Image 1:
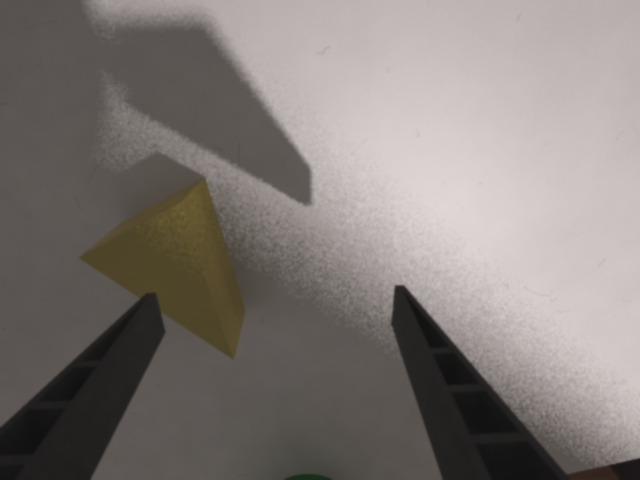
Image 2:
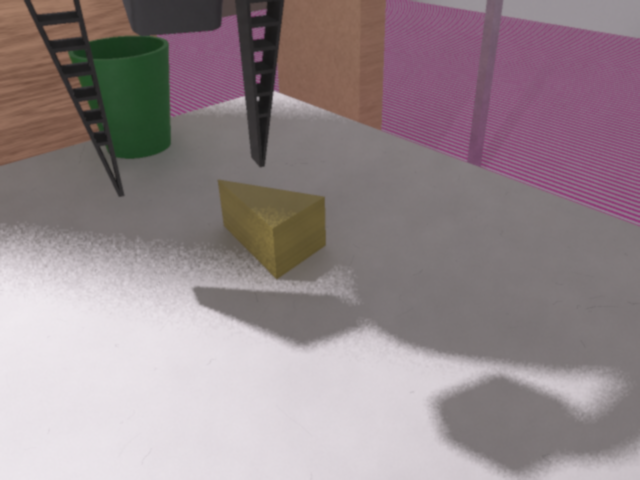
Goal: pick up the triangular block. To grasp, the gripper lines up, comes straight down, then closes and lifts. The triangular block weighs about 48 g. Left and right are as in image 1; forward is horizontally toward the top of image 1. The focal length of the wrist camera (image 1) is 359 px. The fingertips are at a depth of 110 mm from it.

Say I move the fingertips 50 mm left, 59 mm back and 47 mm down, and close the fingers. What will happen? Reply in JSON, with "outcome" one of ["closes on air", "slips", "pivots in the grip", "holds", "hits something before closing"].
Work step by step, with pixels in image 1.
Open fingertips: (114, 356) and (261, 350)
Their height above the table: 16 mm
Way in: clear.
Between the pads: nothing. They close 5 mm to the side of it.
Answer: {"outcome": "closes on air"}
